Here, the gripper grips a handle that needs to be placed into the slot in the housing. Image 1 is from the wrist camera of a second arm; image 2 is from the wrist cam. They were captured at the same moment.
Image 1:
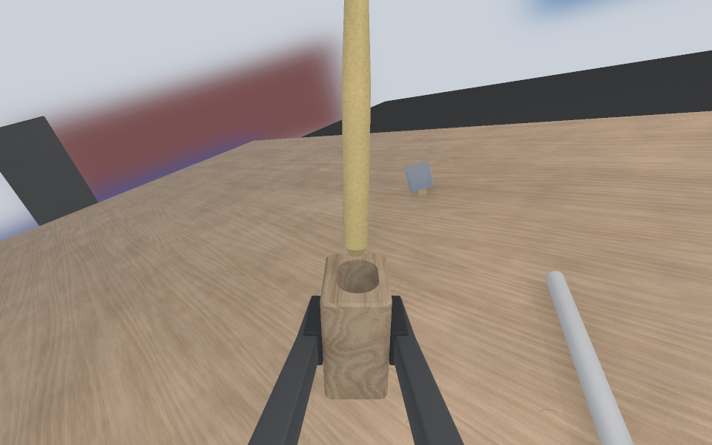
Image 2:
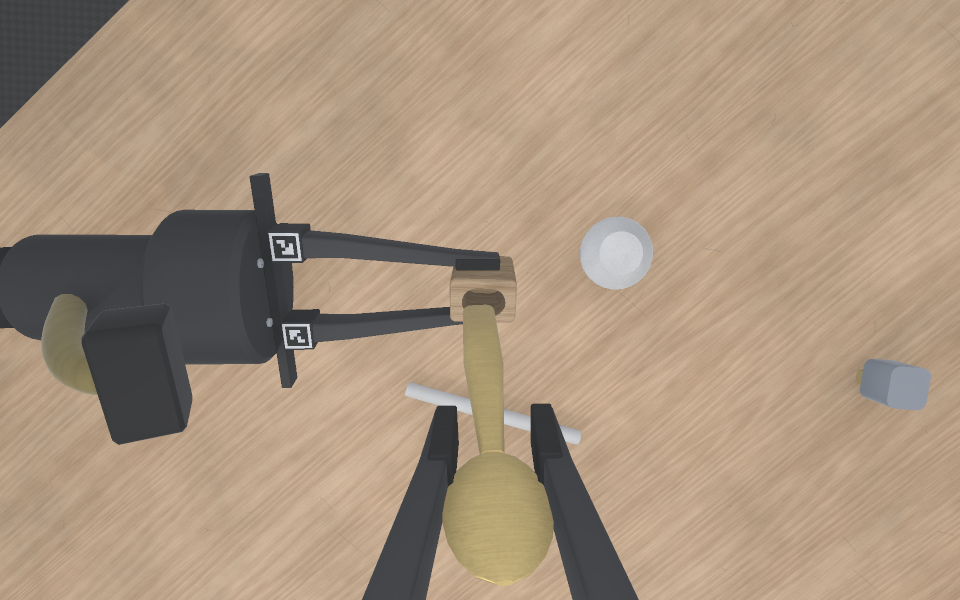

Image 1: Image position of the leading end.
(355, 250)
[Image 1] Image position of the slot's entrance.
(357, 275)
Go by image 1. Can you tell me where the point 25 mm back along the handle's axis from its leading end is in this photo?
(355, 182)
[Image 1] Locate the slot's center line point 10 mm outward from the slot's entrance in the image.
(357, 251)
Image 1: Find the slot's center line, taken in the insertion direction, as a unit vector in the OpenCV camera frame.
[0.00, 0.91, 0.41]
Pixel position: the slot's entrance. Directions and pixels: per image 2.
(483, 302)
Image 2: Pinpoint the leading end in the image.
(478, 309)
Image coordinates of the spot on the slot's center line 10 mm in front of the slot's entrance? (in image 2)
(483, 309)
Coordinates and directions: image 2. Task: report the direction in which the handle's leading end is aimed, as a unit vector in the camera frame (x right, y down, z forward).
[-0.04, -0.37, 0.93]
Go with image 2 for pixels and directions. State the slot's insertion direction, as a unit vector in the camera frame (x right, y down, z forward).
[0.01, -0.36, 0.93]
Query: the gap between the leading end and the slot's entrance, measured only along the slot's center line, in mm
11.9
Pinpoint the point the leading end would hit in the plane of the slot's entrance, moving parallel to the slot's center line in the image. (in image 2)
(478, 301)
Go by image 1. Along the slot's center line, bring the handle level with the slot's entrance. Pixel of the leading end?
(355, 279)
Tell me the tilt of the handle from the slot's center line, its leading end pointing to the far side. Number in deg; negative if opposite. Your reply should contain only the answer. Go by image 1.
-3
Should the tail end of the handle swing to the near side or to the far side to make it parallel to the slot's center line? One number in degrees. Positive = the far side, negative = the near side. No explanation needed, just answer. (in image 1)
-3
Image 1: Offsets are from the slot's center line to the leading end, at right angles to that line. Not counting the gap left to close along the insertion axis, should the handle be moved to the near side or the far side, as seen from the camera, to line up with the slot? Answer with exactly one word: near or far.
far
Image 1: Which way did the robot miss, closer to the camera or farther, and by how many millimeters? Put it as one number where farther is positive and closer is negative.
-2.6 mm
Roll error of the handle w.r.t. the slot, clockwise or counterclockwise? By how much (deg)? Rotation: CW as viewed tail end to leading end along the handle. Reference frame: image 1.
3° counterclockwise
